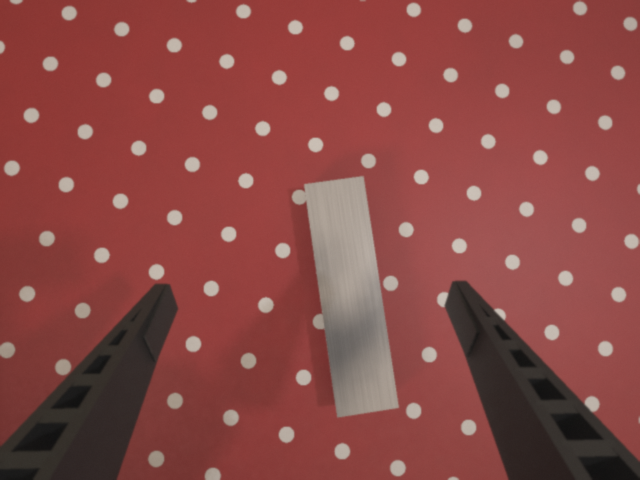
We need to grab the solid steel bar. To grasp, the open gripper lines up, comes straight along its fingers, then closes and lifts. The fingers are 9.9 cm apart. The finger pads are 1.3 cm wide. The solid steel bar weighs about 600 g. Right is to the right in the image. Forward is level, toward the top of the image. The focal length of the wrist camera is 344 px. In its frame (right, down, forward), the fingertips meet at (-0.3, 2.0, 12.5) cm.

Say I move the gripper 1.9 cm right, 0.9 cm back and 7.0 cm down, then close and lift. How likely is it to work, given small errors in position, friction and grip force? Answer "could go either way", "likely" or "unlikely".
could go either way

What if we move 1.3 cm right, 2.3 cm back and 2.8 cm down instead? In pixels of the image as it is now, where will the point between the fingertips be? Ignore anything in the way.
(341, 340)

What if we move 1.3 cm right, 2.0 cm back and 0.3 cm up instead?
(349, 351)
